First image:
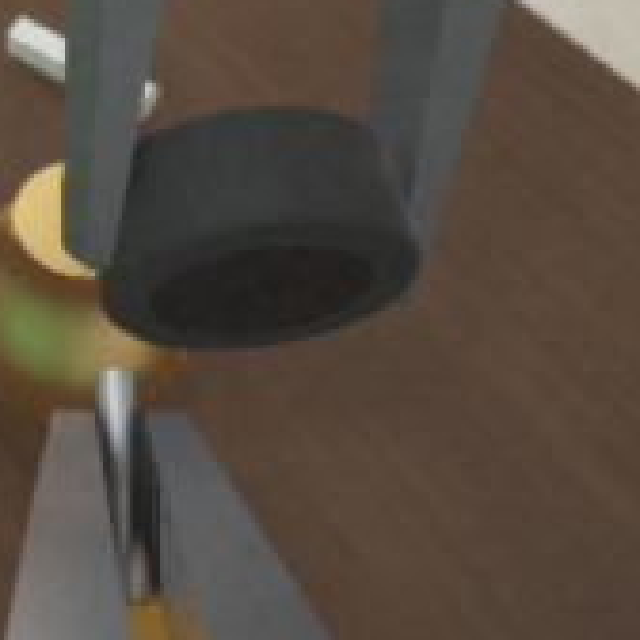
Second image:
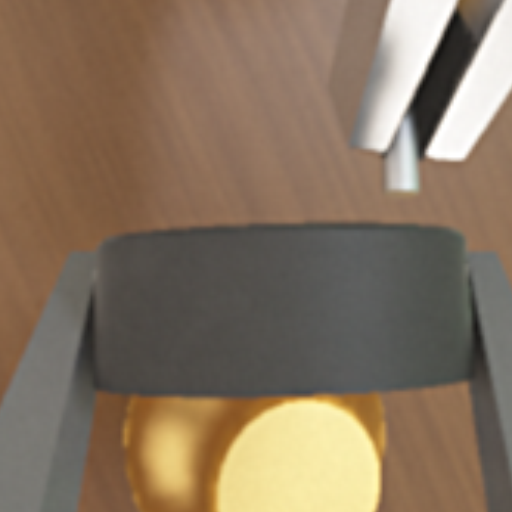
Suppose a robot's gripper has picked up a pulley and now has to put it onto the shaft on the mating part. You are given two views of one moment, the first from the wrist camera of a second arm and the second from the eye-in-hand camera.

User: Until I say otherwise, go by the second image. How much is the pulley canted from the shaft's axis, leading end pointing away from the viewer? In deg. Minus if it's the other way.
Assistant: -6

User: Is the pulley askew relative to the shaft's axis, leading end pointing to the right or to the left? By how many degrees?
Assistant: left, 2°

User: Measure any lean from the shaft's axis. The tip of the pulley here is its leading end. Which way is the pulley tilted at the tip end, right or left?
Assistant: Left

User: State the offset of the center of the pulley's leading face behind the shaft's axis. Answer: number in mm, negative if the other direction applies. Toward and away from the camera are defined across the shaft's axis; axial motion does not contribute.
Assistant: -15.1

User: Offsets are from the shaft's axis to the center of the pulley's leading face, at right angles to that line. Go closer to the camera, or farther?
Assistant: Farther.

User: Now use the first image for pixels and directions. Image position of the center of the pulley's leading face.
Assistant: (260, 293)

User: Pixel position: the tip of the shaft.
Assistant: (115, 374)

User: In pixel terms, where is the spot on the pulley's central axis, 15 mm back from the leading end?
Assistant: (239, 197)

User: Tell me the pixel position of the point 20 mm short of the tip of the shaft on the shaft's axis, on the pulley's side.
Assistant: (109, 238)

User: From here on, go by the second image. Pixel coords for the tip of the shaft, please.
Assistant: (400, 193)

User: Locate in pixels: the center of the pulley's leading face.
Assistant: (281, 237)

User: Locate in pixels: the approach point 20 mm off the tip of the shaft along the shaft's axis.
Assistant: (404, 340)

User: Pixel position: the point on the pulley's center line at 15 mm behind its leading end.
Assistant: (284, 364)

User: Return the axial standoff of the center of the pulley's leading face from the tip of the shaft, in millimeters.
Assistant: 9.0 mm

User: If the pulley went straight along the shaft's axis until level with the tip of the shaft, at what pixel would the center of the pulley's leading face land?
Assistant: (282, 166)

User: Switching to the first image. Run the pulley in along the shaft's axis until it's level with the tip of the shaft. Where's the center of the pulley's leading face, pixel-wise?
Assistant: (269, 359)

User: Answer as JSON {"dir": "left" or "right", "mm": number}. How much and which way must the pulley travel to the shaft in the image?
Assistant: {"dir": "left", "mm": 21.2}
